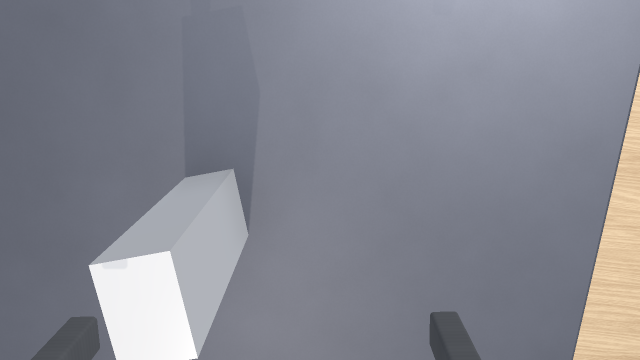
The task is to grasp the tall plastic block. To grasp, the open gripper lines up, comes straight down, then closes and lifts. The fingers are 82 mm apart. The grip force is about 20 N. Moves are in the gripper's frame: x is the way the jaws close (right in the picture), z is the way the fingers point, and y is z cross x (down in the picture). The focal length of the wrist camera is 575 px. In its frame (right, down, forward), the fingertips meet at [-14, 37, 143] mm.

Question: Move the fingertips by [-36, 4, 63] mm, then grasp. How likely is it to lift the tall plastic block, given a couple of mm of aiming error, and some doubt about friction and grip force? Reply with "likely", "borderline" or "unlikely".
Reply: likely

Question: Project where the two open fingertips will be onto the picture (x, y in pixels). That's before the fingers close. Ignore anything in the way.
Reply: [66, 261] and [295, 258]

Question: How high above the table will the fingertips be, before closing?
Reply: 73 mm

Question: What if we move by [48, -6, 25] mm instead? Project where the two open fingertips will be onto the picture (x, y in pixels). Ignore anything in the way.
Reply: [295, 269] and [581, 265]

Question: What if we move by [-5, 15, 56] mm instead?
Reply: [149, 295] and [384, 292]
